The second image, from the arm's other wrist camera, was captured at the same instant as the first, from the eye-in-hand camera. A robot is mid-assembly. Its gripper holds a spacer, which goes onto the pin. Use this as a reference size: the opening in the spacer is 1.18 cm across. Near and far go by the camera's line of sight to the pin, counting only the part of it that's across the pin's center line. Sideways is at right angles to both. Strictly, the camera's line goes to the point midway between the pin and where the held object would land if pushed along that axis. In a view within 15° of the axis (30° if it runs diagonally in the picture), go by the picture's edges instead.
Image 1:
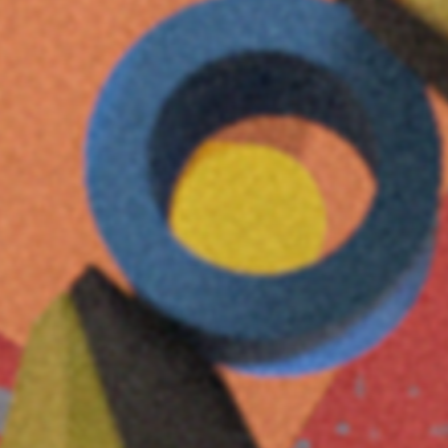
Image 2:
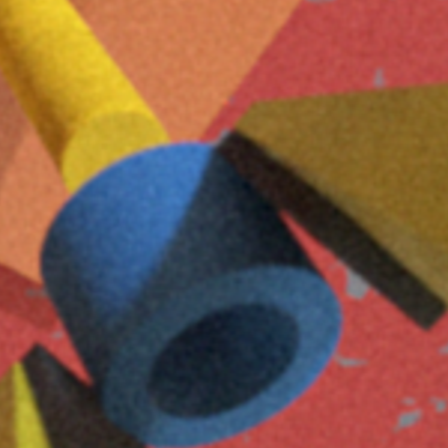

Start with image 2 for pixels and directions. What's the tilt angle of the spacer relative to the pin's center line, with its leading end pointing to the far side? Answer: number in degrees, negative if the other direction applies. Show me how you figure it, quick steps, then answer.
If it were straight, the spacer would be seen about 33° from end-on
It's seen about 50° from end-on
Its tail end leans 50 - 33 = 17° to the far side, so its leading end points to the near side
Answer: -17
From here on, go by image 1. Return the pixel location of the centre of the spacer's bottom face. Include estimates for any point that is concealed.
(274, 216)
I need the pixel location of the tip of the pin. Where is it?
(249, 220)
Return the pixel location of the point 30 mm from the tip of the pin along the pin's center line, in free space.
(292, 247)
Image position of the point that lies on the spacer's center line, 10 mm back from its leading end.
(264, 176)
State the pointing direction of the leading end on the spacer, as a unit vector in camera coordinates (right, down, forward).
[0.18, 0.31, 0.93]
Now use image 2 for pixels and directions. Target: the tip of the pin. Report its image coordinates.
(117, 161)
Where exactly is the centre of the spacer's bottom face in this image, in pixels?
(149, 233)
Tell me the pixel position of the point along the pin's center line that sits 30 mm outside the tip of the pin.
(242, 353)
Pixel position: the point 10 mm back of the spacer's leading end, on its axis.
(202, 324)
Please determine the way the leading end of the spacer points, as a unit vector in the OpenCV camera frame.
[-0.29, -0.63, 0.72]
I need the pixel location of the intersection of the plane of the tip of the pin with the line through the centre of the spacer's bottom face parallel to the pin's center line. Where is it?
(109, 170)
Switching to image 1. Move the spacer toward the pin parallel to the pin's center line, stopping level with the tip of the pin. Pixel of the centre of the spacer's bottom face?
(260, 209)
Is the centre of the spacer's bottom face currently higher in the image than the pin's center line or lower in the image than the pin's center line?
higher
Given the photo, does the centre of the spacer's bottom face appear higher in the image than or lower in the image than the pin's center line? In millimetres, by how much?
higher, 0.7 mm
